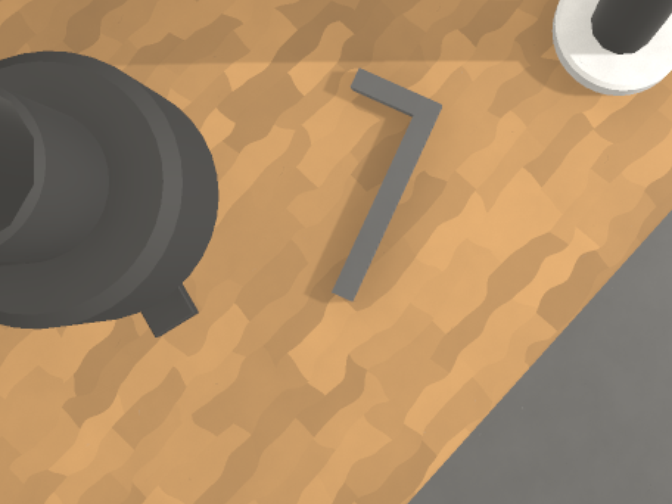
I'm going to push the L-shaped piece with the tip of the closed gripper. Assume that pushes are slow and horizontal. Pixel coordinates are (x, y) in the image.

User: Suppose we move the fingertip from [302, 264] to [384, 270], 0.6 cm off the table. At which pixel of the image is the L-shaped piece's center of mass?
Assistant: [387, 171]

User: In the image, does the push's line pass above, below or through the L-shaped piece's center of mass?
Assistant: Below it

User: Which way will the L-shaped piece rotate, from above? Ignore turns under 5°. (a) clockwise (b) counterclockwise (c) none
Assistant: b
